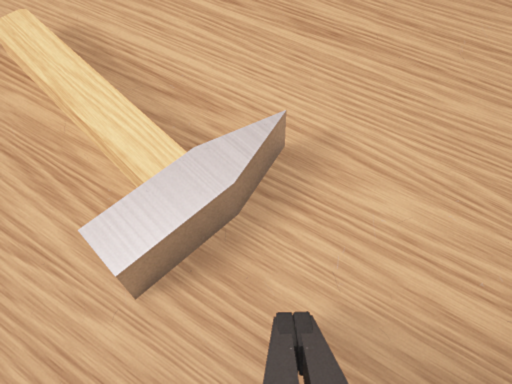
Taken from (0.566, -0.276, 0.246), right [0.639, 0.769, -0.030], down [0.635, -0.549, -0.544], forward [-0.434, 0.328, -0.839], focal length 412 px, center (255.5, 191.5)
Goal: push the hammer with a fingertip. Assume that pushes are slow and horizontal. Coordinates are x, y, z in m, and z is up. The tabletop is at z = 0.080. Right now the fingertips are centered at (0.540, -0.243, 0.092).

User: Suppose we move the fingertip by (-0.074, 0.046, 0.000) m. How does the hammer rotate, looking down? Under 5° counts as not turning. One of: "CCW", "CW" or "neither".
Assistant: CCW

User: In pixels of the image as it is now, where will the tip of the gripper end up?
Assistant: (259, 143)

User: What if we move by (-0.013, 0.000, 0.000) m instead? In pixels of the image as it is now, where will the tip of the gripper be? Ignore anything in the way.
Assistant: (269, 298)
